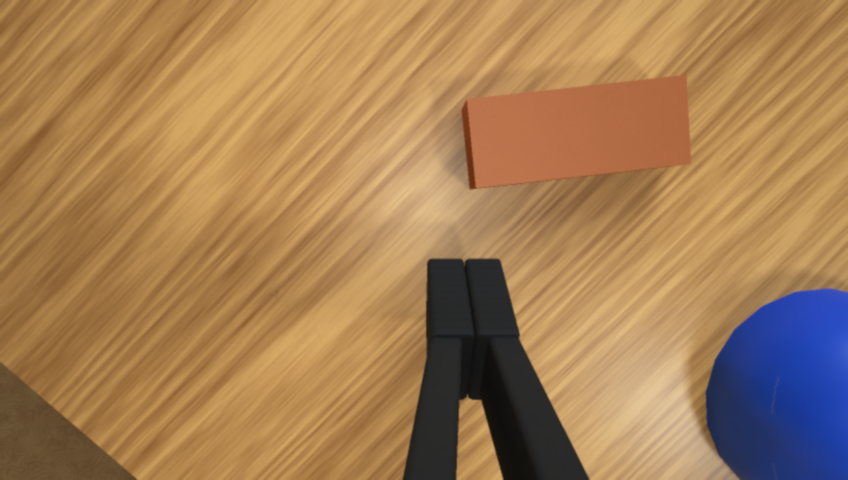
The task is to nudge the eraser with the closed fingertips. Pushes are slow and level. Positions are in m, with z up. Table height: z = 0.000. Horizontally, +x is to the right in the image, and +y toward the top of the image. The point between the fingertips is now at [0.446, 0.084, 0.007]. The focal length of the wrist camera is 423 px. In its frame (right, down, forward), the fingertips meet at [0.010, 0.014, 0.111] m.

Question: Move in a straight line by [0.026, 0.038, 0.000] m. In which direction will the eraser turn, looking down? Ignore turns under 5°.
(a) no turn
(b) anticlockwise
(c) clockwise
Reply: c

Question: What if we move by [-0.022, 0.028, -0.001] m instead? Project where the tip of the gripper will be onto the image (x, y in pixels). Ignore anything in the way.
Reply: [378, 186]
